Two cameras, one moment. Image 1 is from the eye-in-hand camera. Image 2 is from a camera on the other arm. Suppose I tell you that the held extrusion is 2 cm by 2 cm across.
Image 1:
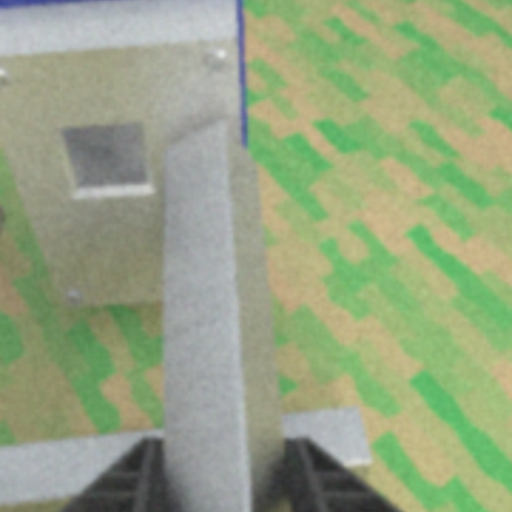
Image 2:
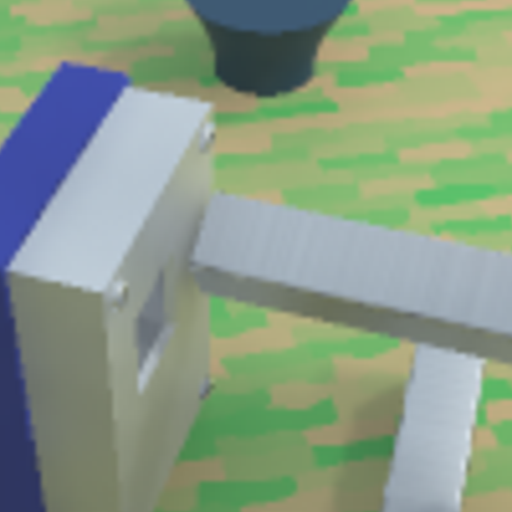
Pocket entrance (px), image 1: (105, 162)
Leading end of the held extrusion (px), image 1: (211, 159)
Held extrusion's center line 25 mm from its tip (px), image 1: (214, 224)
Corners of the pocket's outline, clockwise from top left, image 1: (60, 134), (136, 128), (147, 188), (77, 193)
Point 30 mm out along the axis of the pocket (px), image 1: (98, 239)
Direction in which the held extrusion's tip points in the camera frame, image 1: [-0.03, -0.85, 0.52]
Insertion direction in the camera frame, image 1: [-0.02, -0.85, 0.53]
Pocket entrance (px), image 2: (156, 323)
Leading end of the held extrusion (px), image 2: (207, 243)
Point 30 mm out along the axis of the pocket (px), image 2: (281, 353)
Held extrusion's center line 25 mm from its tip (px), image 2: (305, 265)
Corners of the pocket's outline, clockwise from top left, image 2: (171, 260), (173, 325), (142, 385), (138, 321)
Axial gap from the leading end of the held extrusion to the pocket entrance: 2.0 mm
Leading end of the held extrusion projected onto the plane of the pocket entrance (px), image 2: (199, 241)
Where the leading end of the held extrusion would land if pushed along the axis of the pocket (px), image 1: (211, 154)
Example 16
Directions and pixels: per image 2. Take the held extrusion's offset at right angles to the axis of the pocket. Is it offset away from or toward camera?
Away
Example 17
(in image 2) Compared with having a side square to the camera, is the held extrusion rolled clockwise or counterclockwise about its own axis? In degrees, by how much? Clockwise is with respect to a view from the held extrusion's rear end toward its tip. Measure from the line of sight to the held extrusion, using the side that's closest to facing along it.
Hard to tell from this view: somewhere between 45.0° clockwise and 16.0° clockwise. A closer look or another angle would help.
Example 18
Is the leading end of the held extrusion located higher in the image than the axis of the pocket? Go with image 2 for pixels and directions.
Yes
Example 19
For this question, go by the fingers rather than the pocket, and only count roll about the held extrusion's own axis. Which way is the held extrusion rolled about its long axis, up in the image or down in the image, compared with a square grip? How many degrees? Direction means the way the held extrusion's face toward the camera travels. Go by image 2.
31.7° down
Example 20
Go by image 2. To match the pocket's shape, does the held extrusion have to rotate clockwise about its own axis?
Yes
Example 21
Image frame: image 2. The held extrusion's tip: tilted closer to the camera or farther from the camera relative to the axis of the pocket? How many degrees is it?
1.1° closer
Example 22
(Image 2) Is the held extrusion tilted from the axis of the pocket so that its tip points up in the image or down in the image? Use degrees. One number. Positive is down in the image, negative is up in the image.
0.1
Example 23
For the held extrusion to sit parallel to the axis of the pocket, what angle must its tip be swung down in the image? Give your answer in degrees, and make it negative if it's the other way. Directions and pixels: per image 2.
-0.1
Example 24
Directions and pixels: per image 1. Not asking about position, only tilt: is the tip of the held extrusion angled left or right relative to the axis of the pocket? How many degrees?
0.9° left
